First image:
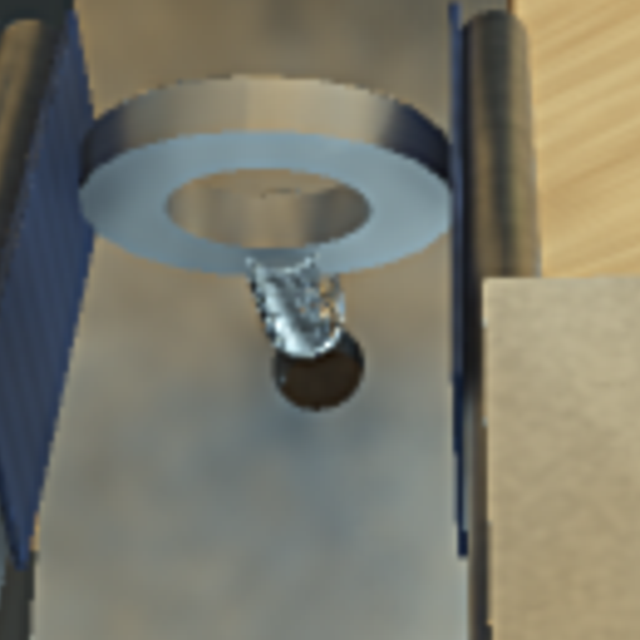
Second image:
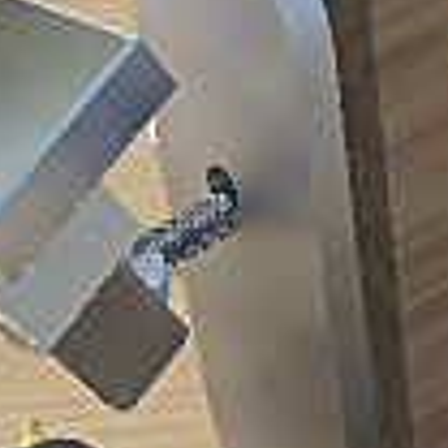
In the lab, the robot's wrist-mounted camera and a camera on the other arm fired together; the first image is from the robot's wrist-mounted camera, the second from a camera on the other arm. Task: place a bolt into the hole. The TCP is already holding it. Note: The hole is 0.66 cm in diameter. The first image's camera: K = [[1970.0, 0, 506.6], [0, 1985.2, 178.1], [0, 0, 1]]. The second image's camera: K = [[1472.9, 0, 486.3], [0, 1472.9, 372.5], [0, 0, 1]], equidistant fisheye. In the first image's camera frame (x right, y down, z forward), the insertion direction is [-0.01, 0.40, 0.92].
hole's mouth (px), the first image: [318, 366]
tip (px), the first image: [304, 318]
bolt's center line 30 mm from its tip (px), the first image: [258, 141]
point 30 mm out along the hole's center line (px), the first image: [275, 199]
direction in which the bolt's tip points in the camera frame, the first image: [-0.01, 0.40, 0.92]
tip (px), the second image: [226, 213]
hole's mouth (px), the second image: [222, 187]
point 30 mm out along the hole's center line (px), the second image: [36, 286]
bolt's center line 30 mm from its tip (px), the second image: [42, 314]
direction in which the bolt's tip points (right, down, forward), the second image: [0.68, -0.47, 0.57]
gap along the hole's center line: 0.06 cm
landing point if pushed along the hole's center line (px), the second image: [230, 211]
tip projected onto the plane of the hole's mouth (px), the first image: [305, 321]
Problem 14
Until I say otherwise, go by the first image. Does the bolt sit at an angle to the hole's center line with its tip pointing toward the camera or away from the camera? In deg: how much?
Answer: 0 degrees
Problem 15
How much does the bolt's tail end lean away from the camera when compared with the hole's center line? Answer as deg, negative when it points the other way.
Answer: 0
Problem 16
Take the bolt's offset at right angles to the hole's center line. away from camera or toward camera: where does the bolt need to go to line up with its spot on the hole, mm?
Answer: toward camera, 3.5 mm
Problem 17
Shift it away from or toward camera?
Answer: Toward
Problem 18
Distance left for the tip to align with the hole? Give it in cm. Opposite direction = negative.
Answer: -0.01
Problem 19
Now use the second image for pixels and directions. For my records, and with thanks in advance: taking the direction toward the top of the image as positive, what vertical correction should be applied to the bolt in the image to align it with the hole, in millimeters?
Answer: +3.4 mm
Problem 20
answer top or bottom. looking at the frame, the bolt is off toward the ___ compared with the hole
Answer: bottom
